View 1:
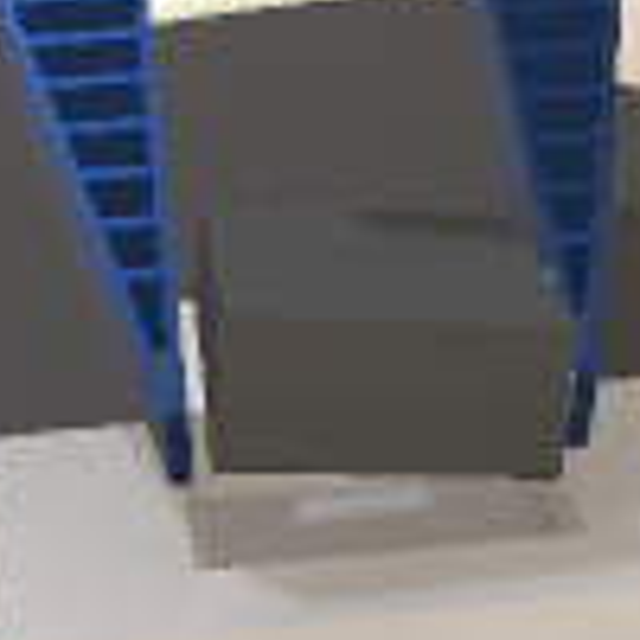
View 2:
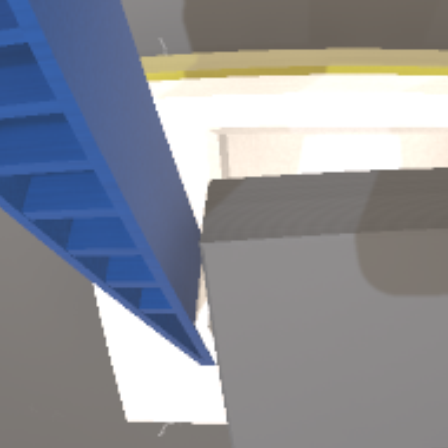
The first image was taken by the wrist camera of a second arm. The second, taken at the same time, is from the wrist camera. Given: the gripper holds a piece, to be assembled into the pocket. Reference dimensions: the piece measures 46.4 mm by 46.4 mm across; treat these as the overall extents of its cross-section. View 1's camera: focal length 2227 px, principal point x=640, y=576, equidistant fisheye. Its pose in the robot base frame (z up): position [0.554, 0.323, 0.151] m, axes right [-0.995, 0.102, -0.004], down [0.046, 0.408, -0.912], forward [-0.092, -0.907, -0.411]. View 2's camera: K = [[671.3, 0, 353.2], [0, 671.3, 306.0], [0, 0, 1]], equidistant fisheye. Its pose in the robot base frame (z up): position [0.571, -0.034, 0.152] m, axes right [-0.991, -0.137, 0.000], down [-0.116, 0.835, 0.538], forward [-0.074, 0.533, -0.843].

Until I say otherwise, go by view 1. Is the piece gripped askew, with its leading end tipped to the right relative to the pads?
no
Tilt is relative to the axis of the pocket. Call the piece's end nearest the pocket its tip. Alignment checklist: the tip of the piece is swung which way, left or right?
left
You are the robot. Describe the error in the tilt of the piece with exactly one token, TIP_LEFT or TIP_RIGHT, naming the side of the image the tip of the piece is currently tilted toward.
TIP_LEFT
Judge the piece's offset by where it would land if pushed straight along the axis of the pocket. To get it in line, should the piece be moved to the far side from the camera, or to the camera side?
To the far side from the camera, 0.9 mm.
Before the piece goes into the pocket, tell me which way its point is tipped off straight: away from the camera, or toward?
Away
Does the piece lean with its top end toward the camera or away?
toward
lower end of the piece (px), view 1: x=366, y=410
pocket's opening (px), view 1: x=369, y=479
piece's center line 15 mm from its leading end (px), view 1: x=375, y=309
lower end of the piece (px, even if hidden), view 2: x=347, y=284
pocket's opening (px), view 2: x=348, y=253
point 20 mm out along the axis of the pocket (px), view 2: x=347, y=307
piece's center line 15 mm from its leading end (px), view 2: x=358, y=334
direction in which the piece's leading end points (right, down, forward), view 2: [-0.12, -0.58, 0.81]
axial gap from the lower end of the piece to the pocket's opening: 10.8 mm
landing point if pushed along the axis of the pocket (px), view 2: x=348, y=257
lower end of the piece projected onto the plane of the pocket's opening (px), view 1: x=370, y=481
